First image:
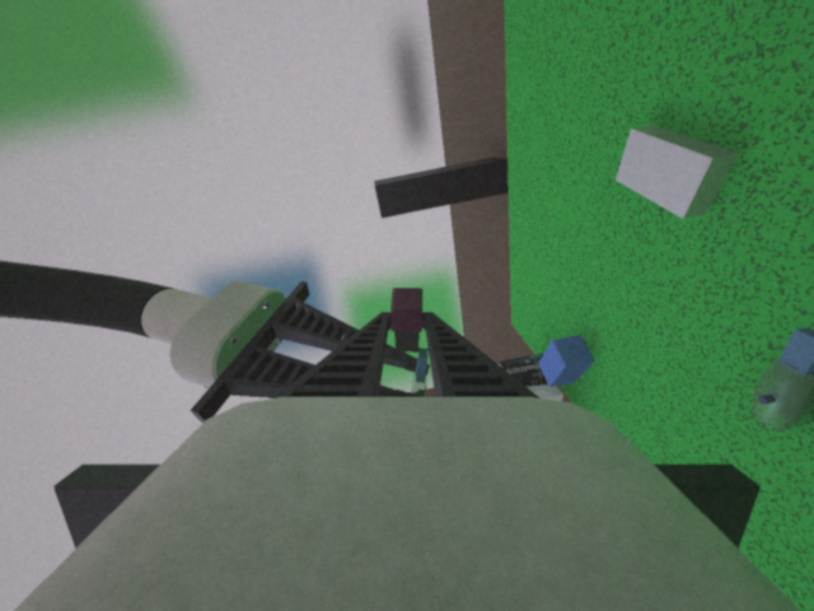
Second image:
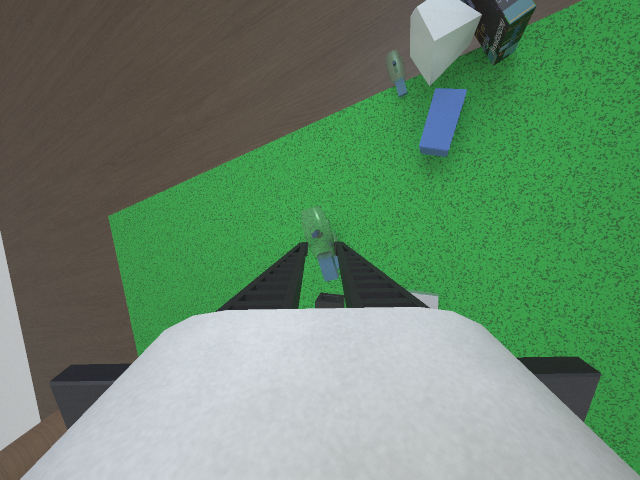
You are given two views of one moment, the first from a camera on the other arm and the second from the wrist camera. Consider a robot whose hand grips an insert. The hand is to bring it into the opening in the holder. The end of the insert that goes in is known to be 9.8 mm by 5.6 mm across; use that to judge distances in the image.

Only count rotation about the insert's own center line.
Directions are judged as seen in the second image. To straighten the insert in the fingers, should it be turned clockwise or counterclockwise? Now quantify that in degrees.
13 degrees counterclockwise
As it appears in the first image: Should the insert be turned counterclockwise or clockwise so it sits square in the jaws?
Clockwise
